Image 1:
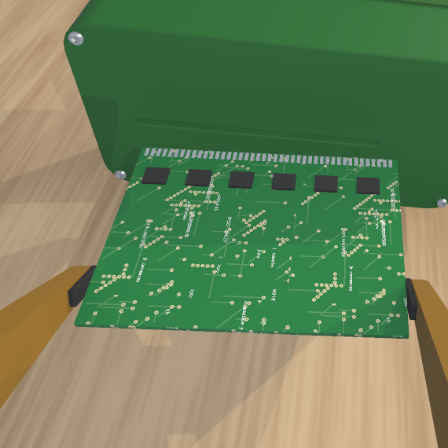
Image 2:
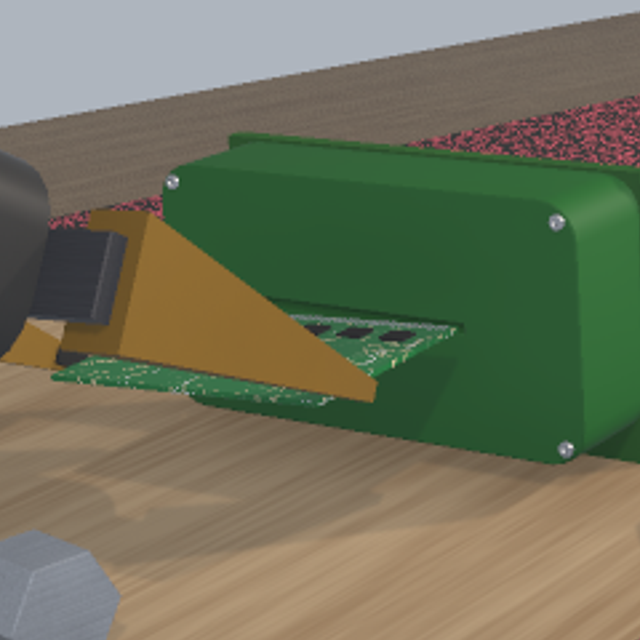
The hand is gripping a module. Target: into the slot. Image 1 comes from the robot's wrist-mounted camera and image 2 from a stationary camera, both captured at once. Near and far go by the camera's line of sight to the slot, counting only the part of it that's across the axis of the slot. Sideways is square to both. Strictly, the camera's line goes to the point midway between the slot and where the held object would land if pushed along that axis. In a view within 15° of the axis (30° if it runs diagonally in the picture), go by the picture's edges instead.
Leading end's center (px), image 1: (271, 154)
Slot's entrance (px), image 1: (257, 132)
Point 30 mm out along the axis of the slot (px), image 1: (244, 194)
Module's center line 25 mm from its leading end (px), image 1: (262, 211)
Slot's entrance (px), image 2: (332, 311)
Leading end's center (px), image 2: (325, 319)
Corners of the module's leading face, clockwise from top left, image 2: (207, 307), (450, 325), (451, 331), (208, 313)
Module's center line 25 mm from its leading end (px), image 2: (271, 345)
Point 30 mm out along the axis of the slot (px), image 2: (267, 339)
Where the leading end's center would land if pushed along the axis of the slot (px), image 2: (350, 307)
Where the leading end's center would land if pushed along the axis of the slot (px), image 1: (275, 131)
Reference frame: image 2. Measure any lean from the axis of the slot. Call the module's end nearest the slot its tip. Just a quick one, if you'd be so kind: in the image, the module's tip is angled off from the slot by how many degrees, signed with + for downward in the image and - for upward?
-2°
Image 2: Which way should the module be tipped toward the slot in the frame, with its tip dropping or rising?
dropping
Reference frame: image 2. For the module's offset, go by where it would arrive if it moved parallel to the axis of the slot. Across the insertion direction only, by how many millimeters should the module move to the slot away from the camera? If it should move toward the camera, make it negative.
+7 mm
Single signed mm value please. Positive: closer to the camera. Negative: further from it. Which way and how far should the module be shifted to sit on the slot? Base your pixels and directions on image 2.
-7
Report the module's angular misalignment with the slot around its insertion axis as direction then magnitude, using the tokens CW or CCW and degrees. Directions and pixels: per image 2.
CCW 3
